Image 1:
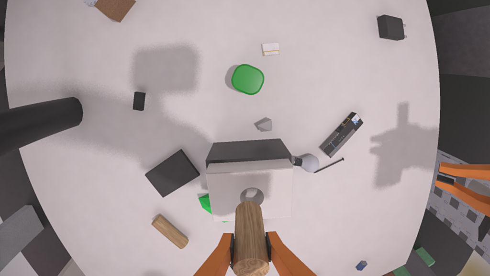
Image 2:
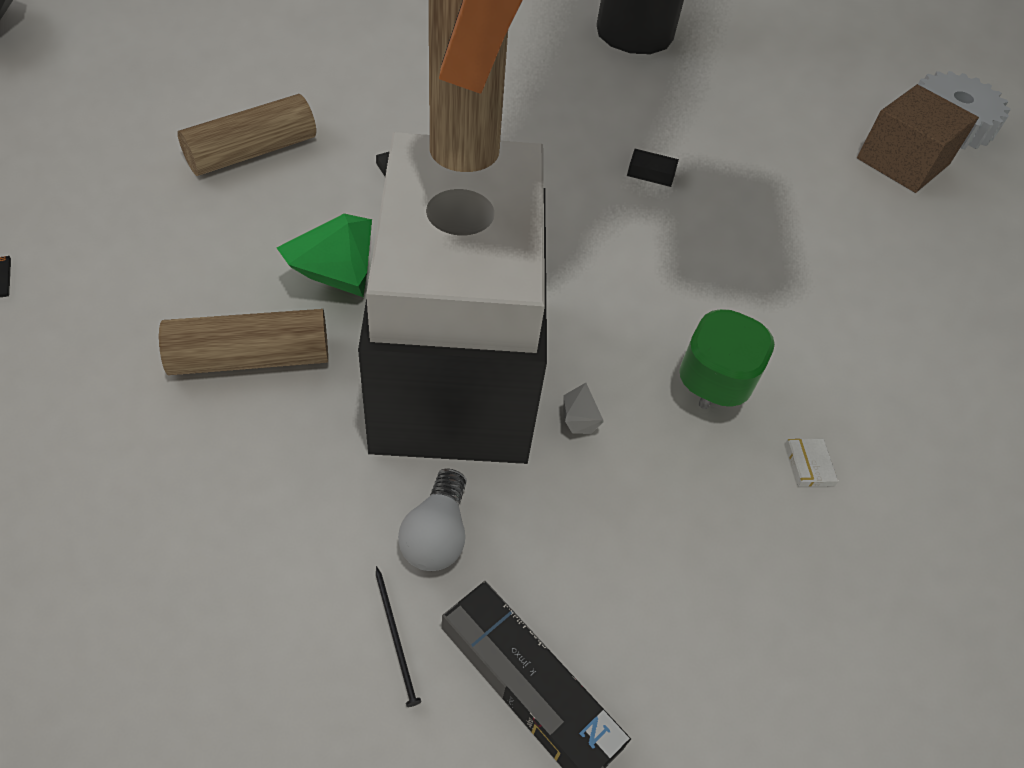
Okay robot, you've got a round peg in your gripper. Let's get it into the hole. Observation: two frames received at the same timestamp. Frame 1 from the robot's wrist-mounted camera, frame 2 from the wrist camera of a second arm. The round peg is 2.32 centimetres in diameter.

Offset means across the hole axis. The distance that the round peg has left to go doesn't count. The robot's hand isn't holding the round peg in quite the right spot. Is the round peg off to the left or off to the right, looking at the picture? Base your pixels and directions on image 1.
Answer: It's off to the left.
